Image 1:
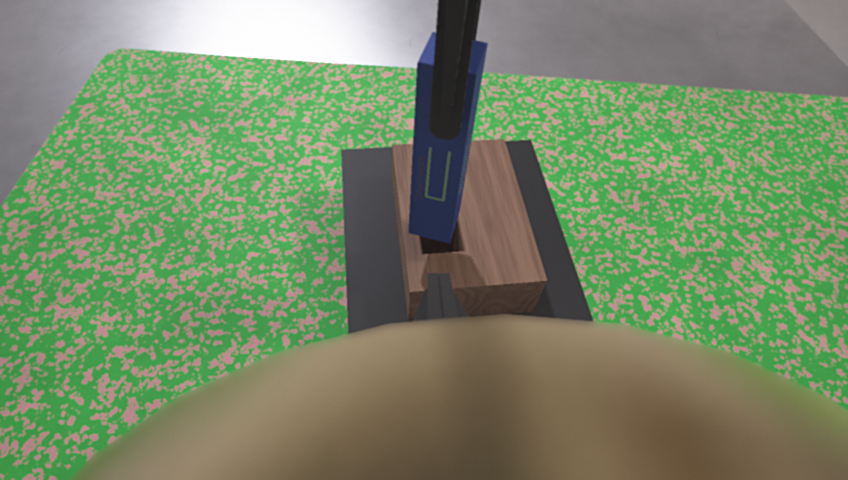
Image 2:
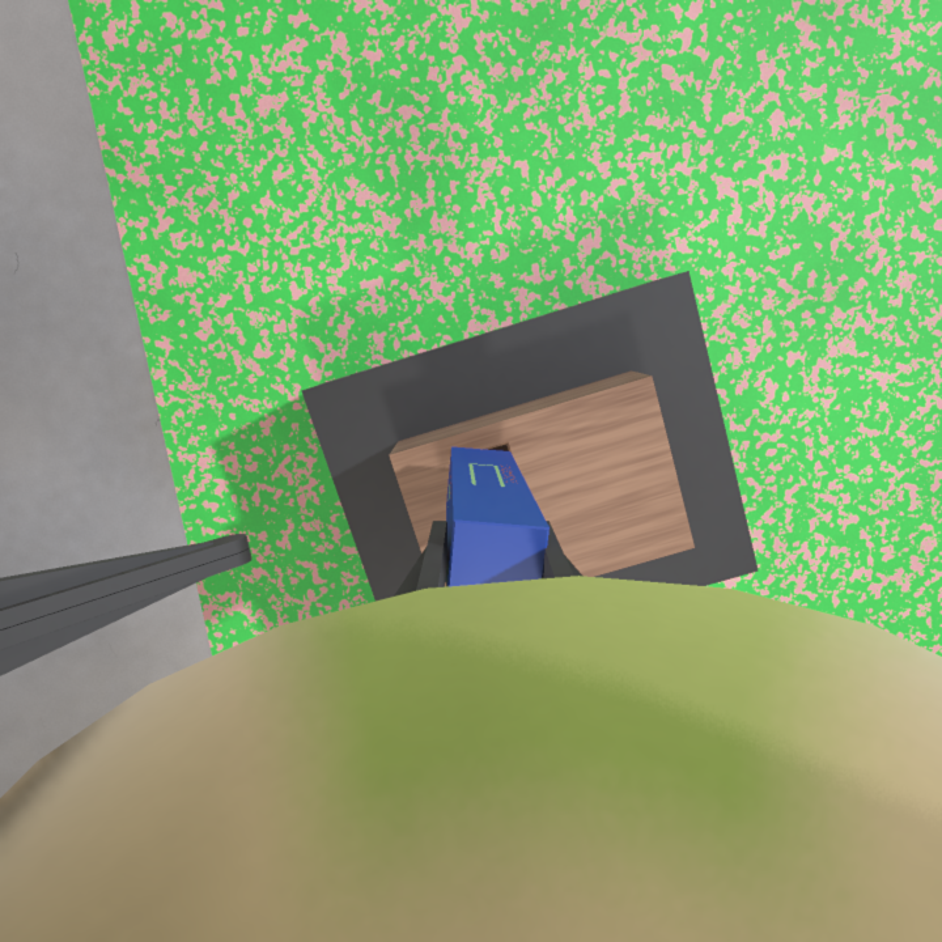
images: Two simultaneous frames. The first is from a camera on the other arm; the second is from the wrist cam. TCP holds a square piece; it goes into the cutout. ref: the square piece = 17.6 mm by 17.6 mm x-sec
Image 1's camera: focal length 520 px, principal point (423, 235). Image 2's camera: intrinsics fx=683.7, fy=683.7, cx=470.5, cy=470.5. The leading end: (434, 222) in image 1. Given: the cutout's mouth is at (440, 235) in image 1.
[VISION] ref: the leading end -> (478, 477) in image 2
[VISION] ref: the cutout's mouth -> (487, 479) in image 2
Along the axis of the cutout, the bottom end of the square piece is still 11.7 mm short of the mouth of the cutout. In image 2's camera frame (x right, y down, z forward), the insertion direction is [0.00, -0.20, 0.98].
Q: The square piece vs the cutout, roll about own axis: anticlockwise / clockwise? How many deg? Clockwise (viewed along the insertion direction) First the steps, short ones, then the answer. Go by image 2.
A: Across its leading end, its midline runs from (448, 475) to (507, 480)
Matched to the cutout, that would run from (449, 486) to (506, 469)
So it's rolled about 22° clockwise
Final answer: clockwise, 22°

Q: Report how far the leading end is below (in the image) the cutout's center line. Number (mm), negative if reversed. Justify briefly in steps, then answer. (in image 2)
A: Leading end at (478, 477), cutout at (487, 479)
Gap along the axis ≈ 11.7 mm
Pushed straight in, it lands at (477, 470)
Its miss has a component of 9.4 px toward the top of the picture
Scale that way ≈ 3.11 px/mm
Offset = 9.4 / 3.11 = 3.0 mm
Final answer: -3.0

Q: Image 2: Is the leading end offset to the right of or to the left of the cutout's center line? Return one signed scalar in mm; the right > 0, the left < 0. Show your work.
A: Leading end at (478, 477), cutout at (487, 479)
Gap along the axis ≈ 11.7 mm
Pushed straight in, it lands at (477, 470)
Its miss has a component of 9.7 px to the left
Scale that way ≈ 3.17 px/mm
Offset = 9.7 / 3.17 = 3.1 mm
Final answer: -3.1

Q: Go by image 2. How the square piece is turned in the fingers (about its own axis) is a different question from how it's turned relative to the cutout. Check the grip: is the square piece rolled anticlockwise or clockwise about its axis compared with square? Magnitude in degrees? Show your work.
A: Across its leading end, its midline runs from (448, 475) to (507, 480)
Square in the fingers, that would run from (448, 478) to (507, 477)
So it's rolled about 5° clockwise
Final answer: clockwise, 5°

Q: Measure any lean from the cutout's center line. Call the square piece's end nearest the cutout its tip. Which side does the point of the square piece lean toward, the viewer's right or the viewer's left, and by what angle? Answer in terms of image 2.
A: The viewer's left, 2°

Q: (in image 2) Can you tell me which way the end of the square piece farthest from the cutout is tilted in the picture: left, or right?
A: Right
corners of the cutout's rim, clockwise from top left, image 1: (417, 220), (457, 217), (464, 250), (422, 253)
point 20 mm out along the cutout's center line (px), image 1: (444, 205)
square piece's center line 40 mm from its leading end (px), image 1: (442, 151)
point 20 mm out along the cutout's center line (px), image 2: (489, 494)
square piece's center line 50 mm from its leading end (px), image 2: (487, 524)
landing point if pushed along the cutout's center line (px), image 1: (432, 239)

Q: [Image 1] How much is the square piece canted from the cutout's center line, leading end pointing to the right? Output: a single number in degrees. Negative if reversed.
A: 0
